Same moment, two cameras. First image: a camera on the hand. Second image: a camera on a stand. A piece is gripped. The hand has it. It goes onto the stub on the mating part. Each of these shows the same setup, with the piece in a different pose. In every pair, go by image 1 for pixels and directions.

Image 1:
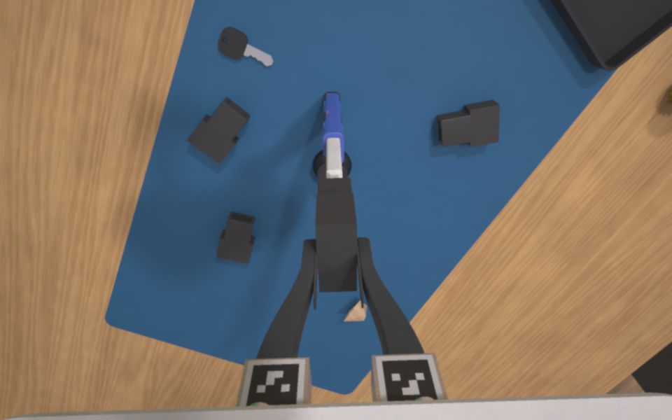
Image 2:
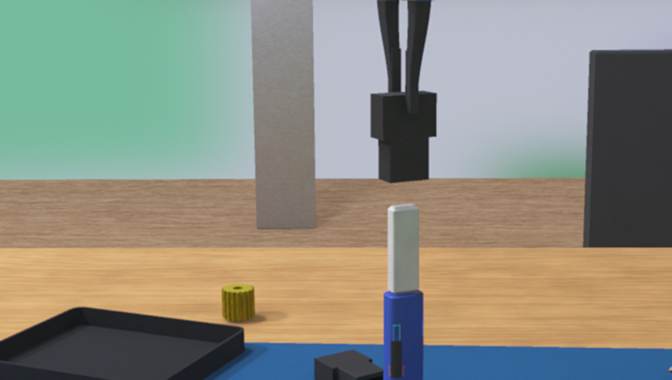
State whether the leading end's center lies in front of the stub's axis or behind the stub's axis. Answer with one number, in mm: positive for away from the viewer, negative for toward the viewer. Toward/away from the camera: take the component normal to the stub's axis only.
0.0
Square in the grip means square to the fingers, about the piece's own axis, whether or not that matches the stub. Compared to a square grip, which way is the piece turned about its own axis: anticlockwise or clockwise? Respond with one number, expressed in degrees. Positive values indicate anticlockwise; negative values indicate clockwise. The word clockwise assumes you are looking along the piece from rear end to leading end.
0
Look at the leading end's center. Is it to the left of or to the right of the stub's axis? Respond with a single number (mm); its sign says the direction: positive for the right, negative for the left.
0.0
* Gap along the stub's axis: 14.5 mm

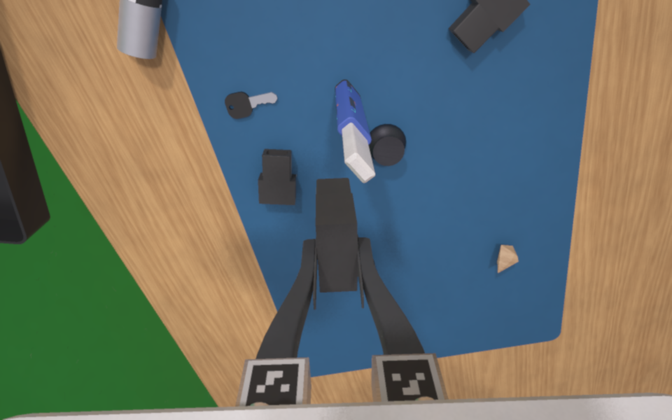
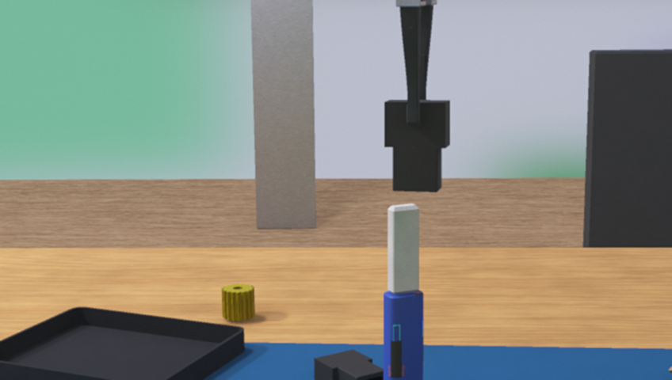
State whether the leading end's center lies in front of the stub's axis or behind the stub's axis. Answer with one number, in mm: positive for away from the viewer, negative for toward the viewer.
9.2
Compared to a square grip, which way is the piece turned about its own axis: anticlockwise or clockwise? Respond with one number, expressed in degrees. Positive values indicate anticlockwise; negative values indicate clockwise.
0
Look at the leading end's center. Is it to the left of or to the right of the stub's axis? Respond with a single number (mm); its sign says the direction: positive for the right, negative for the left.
-14.5
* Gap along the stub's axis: 11.9 mm

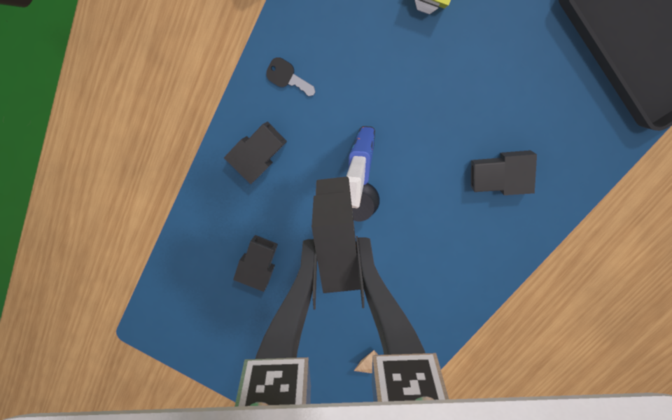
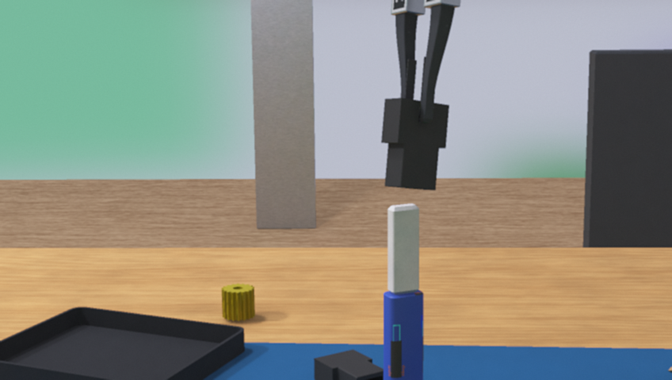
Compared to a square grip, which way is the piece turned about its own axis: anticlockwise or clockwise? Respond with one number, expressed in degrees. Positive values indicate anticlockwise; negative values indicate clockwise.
5
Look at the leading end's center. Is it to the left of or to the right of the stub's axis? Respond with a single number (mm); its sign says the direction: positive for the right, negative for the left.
-7.0
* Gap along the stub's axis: 10.6 mm
